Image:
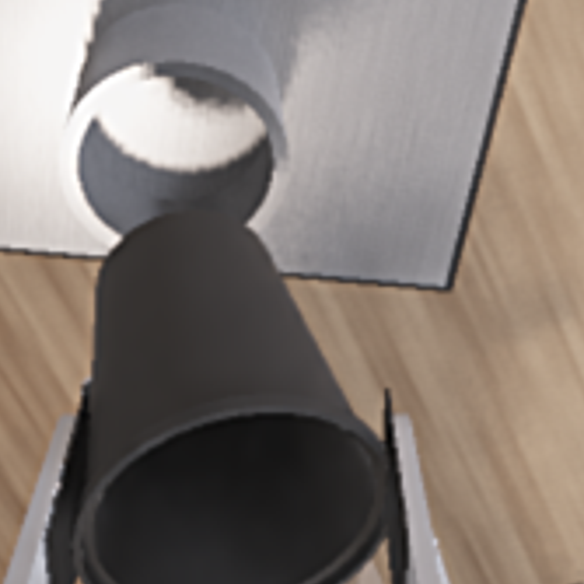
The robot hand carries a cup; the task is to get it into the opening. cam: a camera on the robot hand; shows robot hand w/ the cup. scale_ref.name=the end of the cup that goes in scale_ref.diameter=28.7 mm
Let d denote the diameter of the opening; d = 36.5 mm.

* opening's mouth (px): (175, 167)
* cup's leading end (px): (185, 282)
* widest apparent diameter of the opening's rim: 198 px
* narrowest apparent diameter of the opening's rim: 173 px
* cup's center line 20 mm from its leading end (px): (204, 369)
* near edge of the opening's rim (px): (177, 76)
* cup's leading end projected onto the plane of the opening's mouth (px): (186, 189)
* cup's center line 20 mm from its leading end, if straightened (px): (184, 361)

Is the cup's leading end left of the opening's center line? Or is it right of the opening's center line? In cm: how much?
0.20 cm right

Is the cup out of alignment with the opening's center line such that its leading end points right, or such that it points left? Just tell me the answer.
left

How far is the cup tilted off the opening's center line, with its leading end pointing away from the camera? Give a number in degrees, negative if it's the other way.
-5

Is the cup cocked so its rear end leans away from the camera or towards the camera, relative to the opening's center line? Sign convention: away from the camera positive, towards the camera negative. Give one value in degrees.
5

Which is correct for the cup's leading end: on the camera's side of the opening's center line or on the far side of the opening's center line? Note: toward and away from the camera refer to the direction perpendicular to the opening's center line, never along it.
far side
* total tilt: 10 degrees
